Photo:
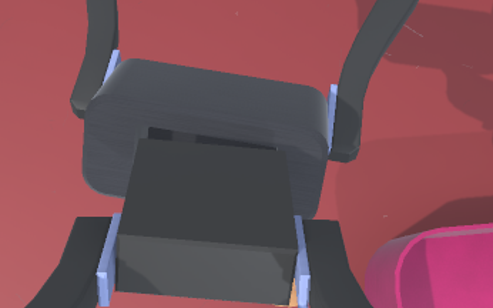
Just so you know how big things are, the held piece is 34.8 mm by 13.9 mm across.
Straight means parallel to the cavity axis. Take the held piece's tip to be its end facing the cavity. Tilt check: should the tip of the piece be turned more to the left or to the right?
right
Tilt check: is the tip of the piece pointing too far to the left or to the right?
left
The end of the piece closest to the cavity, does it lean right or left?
It leans left.
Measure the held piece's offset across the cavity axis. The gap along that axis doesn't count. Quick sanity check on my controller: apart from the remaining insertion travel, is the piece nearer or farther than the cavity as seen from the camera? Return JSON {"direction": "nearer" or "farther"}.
{"direction": "nearer"}
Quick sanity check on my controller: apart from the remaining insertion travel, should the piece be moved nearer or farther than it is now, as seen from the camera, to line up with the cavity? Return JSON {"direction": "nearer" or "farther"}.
{"direction": "farther"}
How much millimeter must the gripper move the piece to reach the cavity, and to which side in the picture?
2.0 mm to the left
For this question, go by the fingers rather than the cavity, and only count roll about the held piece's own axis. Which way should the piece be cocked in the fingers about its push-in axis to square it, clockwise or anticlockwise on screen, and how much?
anticlockwise, 5°
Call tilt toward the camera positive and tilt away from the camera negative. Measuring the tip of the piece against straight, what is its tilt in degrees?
+2°
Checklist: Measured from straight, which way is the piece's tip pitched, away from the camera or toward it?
The tip is pitched 2° toward the camera.
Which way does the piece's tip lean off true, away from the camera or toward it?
Toward
